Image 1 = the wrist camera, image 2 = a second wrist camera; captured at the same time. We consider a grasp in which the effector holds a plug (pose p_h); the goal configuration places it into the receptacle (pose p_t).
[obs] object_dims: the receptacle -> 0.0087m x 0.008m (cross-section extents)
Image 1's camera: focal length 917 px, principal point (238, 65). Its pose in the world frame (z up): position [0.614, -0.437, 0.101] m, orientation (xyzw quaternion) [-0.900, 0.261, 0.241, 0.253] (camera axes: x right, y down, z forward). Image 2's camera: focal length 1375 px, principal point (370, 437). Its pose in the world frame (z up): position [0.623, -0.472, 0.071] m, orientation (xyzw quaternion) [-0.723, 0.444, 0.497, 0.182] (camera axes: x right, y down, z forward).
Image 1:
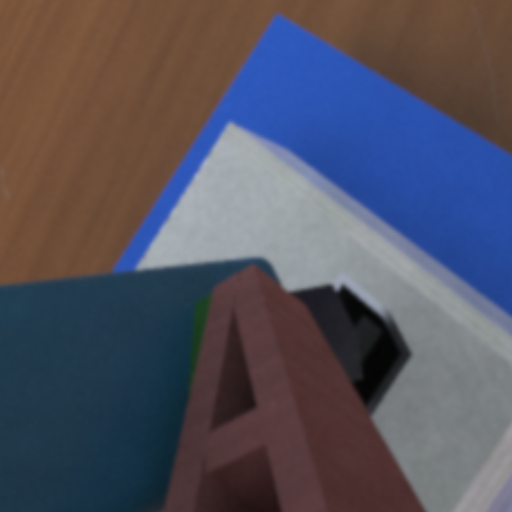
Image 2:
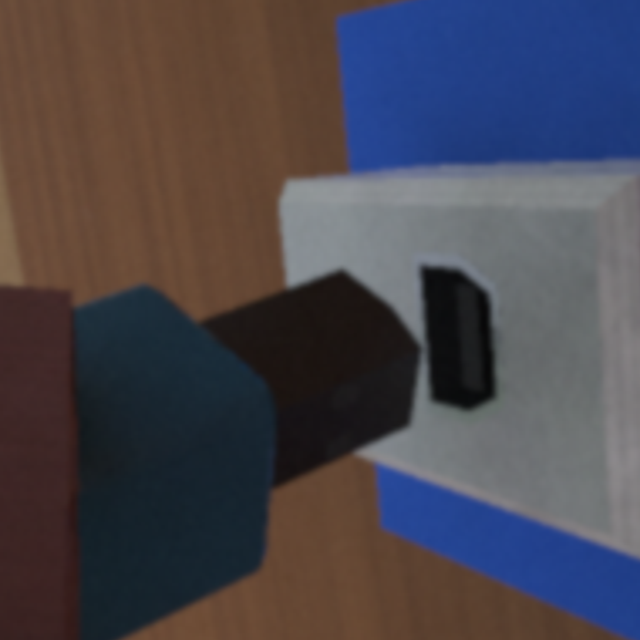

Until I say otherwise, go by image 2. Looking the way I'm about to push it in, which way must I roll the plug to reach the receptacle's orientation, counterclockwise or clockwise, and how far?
Counterclockwise, 28.9°.
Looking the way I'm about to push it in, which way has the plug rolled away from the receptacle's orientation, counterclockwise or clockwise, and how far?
Clockwise, 28.9°.
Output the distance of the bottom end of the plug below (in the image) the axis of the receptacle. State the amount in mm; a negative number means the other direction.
0.0
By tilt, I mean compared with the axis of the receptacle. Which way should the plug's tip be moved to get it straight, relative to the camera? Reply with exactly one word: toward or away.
toward
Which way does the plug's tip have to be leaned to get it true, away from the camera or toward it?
Toward
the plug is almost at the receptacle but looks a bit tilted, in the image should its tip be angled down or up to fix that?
its tip should be angled down.
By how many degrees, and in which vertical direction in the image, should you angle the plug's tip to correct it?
10.7° down
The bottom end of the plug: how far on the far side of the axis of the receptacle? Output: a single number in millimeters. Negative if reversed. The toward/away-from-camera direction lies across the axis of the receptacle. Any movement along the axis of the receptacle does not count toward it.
0.0
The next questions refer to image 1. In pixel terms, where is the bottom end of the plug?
(315, 347)
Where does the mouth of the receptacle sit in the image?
(348, 353)
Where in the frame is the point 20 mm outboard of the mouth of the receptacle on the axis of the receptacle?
(210, 326)
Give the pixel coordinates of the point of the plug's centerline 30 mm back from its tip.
(55, 425)
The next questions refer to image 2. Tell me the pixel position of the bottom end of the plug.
(379, 354)
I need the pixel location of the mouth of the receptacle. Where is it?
(458, 339)
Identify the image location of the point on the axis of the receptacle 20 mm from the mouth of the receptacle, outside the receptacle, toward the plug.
(141, 394)
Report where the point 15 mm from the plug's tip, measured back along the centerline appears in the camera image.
(161, 445)
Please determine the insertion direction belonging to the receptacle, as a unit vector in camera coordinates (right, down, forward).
[0.88, -0.18, 0.44]
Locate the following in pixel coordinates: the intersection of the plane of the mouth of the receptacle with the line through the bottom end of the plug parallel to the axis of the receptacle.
(458, 340)
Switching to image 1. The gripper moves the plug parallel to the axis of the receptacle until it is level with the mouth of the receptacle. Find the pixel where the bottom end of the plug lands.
(347, 353)
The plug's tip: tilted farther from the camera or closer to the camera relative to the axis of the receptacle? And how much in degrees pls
Farther, 4.1°
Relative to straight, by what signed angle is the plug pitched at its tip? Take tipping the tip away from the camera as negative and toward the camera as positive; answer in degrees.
-4.1°
